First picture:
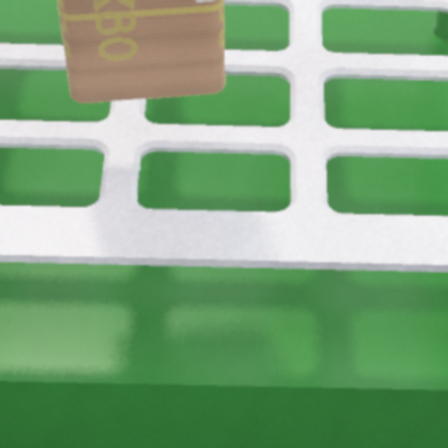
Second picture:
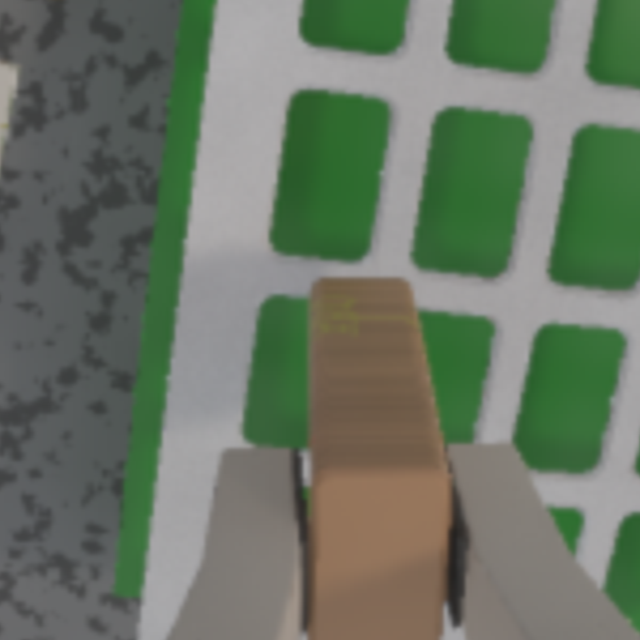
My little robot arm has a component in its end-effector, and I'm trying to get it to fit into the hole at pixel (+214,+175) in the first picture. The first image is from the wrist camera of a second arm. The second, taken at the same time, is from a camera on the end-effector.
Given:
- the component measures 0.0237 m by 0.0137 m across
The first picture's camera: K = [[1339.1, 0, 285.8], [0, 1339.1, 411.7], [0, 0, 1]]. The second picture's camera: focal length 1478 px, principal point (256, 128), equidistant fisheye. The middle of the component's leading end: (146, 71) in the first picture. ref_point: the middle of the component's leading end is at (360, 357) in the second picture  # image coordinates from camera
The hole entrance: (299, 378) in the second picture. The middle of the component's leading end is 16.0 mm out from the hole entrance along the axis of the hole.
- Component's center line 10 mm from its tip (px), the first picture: (142, 20)
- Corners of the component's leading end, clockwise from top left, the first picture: (72, 50), (212, 40), (220, 93), (76, 103)
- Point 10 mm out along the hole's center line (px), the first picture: (214, 127)
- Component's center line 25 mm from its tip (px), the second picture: (366, 435)
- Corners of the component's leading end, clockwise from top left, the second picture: (316, 280), (406, 280), (402, 431), (314, 431)
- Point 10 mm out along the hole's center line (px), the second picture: (304, 406)
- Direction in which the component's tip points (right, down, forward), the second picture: [0.04, -0.22, 0.97]
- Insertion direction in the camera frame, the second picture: [-0.04, -0.24, 0.97]
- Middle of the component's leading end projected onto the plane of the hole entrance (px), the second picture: (348, 315)
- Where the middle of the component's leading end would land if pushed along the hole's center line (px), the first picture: (150, 150)
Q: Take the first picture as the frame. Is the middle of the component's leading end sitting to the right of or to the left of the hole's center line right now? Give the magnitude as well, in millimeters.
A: Left, 10 mm
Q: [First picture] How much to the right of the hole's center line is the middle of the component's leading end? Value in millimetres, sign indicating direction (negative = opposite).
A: -10
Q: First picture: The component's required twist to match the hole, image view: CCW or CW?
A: CW
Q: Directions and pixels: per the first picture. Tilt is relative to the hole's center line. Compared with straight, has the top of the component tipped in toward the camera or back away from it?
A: It has tipped 4.2 degrees in toward the camera.
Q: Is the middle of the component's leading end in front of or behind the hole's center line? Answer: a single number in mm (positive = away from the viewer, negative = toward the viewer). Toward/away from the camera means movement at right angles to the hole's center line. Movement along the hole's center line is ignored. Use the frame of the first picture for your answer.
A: 6
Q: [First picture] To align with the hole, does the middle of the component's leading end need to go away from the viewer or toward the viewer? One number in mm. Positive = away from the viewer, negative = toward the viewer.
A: -6
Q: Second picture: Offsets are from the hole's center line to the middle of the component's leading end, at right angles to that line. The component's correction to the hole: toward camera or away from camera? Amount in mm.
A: Away from camera, 8 mm.
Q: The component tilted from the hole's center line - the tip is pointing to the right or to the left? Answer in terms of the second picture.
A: Right
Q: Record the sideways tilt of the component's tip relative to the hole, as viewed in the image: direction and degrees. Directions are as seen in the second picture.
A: Right, 3.9°
